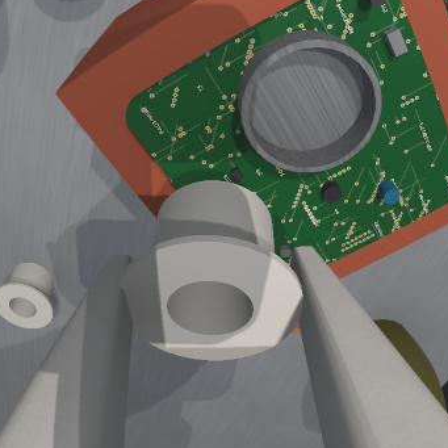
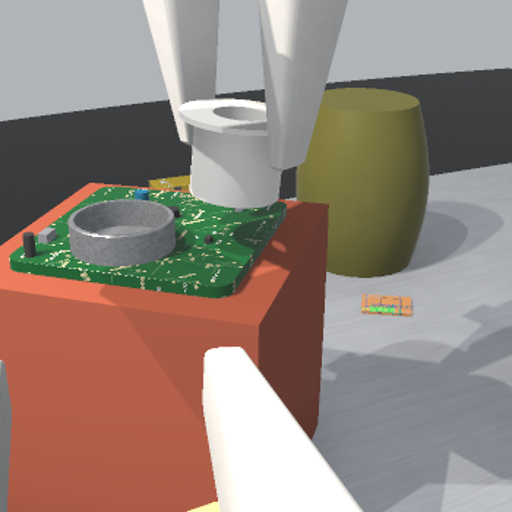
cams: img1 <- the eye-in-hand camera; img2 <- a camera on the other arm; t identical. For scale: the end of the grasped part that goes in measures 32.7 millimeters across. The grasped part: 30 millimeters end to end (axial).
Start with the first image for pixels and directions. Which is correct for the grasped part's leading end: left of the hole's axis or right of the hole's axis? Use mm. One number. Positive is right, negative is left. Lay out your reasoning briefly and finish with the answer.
Leading end at [214, 227], hole at [313, 110]
Gap along the axis ≈ 8.7 mm
Pushed straight in, it lands at [213, 210]
Its miss has a component of 122.0 px left
Scale that way ≈ 3.55 px/mm
Offset = 122.0 / 3.55 = 34.4 mm
=> -34.4

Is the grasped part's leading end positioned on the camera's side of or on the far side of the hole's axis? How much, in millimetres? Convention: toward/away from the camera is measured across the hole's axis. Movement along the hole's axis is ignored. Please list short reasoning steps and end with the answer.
The first image: leading end at [214, 227], hole at [313, 110]
The second image: leading end at [234, 192], hole at [121, 216]
Let g be the gap along the axis, d the offset away from the first image's camera, and s the offset to the right in the first image
s ≈ -34.4 mm
In the first image it looks 14.9 mm out along the axis: 0.44 g + 0.85 d + 0.27 s = 14.9
In the second image it looks 6.5 mm out along the axis: 0.94 g + 0.26 d + 0.23 s = 6.5
Solving: g = 8.7 mm, d = 23.9 mm
=> far side, 23.9 mm

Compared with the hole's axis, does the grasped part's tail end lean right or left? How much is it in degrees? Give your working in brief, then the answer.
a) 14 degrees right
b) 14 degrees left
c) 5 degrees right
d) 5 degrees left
Leading end at [214, 227]
20 mm back along its center line: [211, 279]
If it were straight, that would be at [217, 276]
The difference has a component of 6.9 px left
At about 3.95 px/mm, that's 6.9 / 3.95 = 1.7 mm
Its tail end leans asin(1.7 / 20) = 5° that way, so its leading end points right
=> d

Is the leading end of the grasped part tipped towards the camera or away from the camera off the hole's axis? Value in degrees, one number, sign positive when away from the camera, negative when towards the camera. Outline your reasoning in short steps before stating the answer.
Leading end at [214, 227]
20 mm back along its center line: [211, 279]
If it were straight, that would be at [217, 276]
The difference has a component of 2.8 px away from the camera
At about 2.98 px/mm, that's 2.8 / 2.98 = 0.9 mm
Its tail end leans asin(0.9 / 20) = 3° that way, so its leading end points towards the camera
=> -3

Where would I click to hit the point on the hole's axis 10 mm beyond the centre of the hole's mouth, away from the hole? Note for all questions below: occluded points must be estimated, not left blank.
[322, 126]

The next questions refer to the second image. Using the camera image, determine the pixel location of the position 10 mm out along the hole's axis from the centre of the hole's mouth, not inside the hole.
[119, 191]

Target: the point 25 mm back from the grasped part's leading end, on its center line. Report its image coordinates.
[240, 126]

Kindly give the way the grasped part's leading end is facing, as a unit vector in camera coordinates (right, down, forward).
[-0.06, 0.92, 0.39]

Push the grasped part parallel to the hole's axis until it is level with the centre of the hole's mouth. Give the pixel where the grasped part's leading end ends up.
[234, 214]
